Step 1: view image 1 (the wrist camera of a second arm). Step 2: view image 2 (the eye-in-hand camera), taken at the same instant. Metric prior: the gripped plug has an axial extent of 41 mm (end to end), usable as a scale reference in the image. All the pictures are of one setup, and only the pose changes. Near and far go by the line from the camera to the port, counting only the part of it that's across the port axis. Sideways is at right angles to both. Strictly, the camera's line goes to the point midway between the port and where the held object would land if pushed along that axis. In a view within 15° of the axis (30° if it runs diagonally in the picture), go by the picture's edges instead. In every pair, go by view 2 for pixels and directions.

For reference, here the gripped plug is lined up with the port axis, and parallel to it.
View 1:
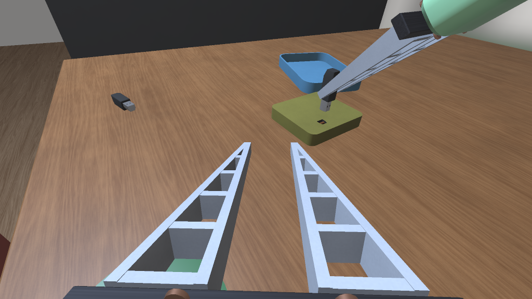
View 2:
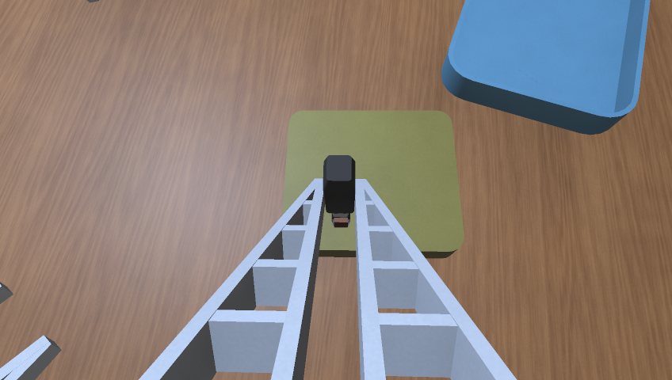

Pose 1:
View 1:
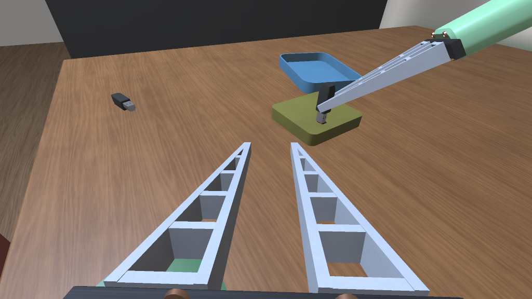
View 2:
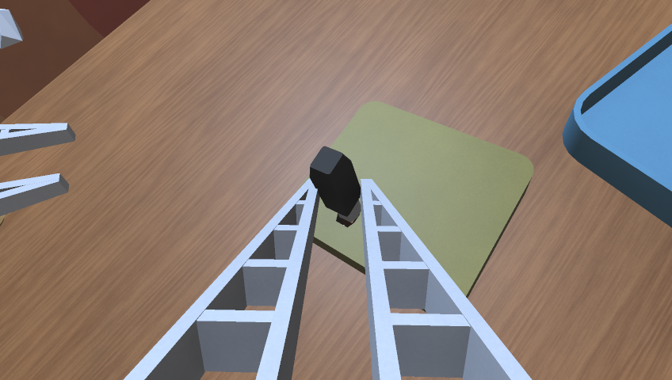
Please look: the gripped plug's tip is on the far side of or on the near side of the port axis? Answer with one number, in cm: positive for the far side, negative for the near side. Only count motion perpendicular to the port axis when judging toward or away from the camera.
0.10
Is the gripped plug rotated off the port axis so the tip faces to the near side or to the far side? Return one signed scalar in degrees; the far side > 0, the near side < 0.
0
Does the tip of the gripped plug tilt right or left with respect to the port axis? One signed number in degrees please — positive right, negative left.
0
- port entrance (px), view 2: (346, 216)
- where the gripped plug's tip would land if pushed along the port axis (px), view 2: (349, 212)
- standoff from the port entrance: 0.01 cm

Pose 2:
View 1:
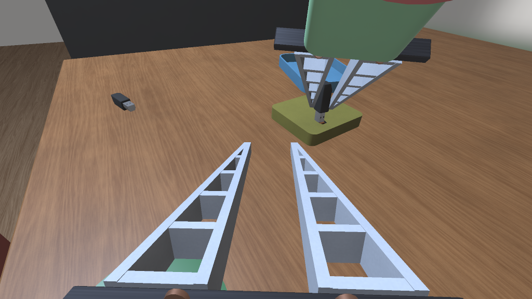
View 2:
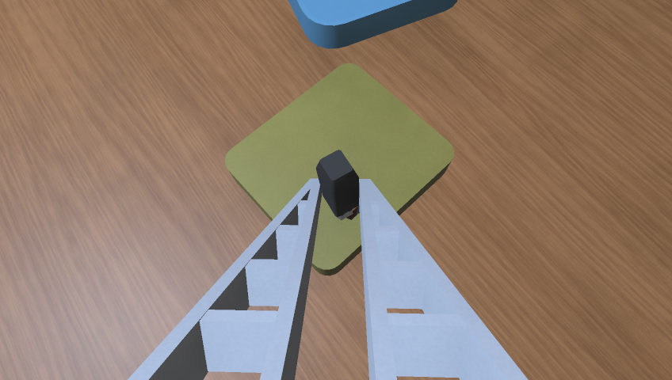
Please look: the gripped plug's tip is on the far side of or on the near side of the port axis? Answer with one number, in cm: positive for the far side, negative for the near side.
-0.12
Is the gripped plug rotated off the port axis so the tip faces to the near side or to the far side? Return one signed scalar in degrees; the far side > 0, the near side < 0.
-2
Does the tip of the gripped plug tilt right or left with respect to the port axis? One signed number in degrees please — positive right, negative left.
3
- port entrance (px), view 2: (350, 209)
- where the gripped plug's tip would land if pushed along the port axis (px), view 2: (342, 211)
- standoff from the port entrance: 0.18 cm

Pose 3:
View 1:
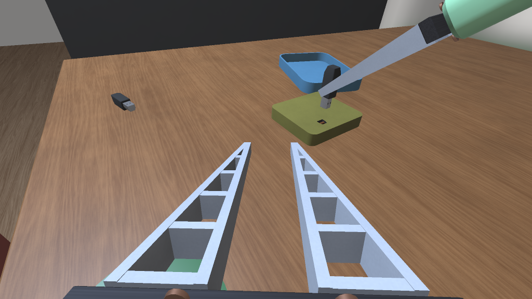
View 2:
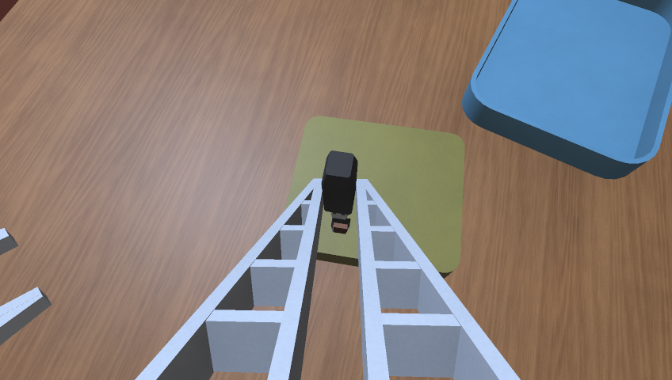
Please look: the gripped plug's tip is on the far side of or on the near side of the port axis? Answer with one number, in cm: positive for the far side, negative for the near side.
0.01
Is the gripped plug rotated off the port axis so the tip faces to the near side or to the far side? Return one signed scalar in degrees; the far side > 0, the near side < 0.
0
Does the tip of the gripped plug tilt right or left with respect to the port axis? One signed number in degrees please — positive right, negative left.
0
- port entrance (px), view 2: (340, 225)
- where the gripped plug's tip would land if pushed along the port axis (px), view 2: (340, 225)
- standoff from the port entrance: 1.76 cm

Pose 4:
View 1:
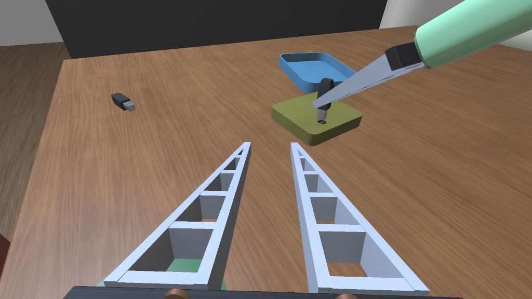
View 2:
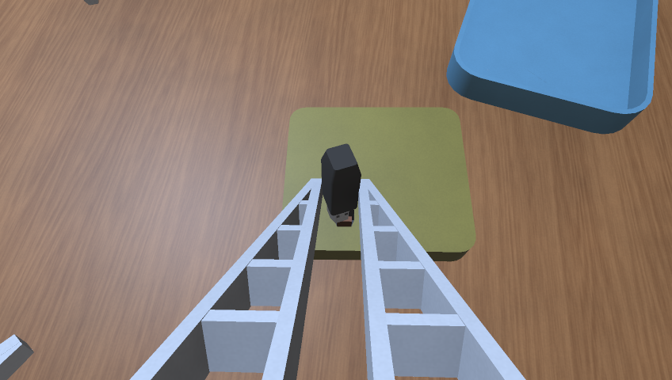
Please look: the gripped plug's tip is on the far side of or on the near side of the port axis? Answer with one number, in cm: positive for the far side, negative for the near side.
0.01
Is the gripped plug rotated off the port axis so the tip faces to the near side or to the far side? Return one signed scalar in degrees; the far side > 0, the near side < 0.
-5
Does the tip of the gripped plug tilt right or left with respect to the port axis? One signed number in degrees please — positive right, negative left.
-2
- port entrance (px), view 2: (344, 218)
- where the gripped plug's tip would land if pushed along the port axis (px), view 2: (338, 218)
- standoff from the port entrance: 0.47 cm
